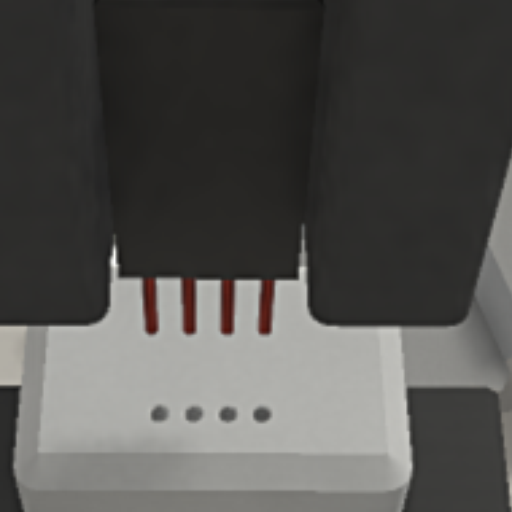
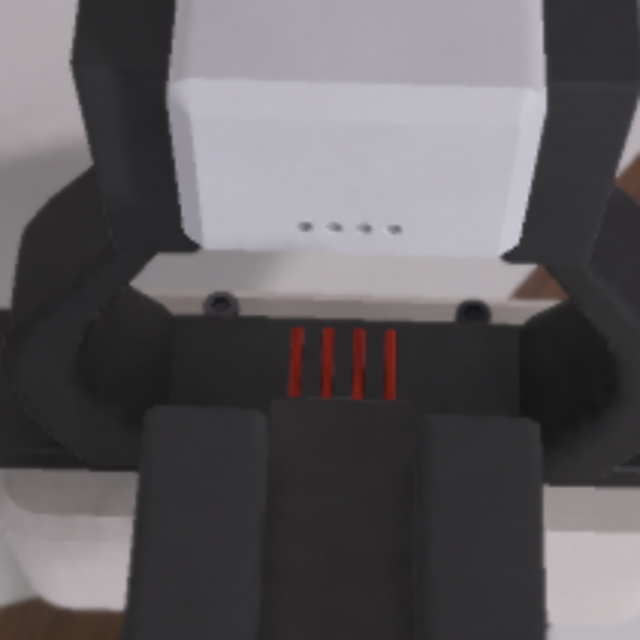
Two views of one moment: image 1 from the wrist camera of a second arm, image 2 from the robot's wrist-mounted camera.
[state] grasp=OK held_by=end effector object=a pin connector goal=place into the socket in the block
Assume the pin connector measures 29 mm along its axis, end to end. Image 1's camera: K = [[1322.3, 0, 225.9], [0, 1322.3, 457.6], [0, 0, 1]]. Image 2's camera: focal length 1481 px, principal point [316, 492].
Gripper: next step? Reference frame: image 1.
It's lined up and straight, so push it straight in.
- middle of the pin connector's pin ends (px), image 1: [208, 329]
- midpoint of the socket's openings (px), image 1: [210, 413]
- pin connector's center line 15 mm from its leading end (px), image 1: [208, 174]
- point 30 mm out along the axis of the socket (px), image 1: [209, 117]
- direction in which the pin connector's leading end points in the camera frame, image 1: [-0.01, 0.51, 0.86]
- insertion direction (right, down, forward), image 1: [-0.01, 0.51, 0.86]
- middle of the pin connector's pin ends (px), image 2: [344, 331]
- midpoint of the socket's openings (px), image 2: [348, 229]
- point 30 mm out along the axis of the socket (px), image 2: [338, 546]
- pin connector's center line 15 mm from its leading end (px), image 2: [339, 493]
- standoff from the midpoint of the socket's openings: 10.5 mm
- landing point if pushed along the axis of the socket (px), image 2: [347, 229]
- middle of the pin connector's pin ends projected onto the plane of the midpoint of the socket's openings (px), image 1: [208, 413]
